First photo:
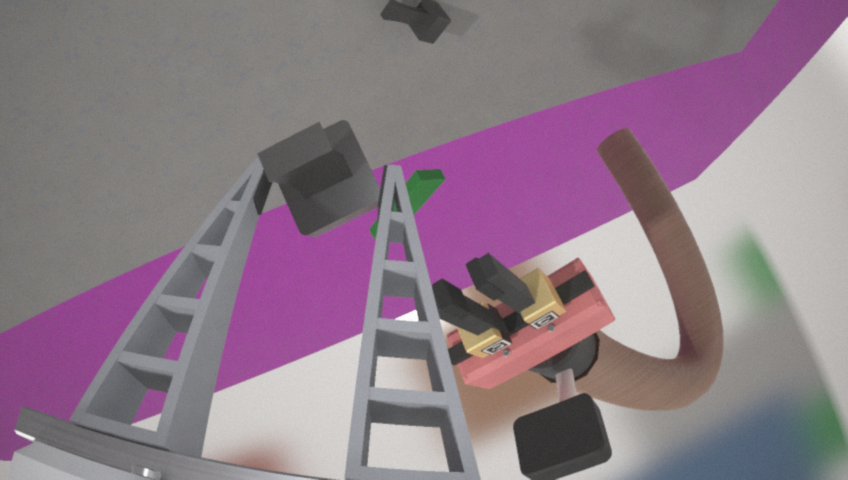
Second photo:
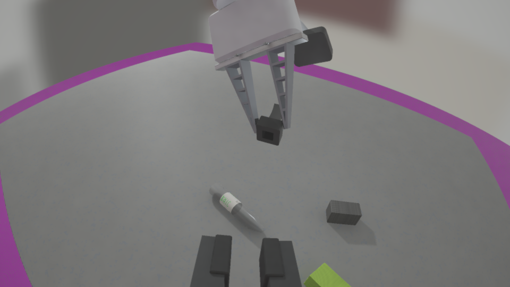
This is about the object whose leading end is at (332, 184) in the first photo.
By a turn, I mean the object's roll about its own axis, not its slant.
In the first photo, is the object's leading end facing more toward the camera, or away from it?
Away

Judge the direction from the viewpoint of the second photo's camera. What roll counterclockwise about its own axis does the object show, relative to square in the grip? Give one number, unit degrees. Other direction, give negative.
-30

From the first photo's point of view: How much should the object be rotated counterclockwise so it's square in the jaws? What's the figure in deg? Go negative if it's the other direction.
-30
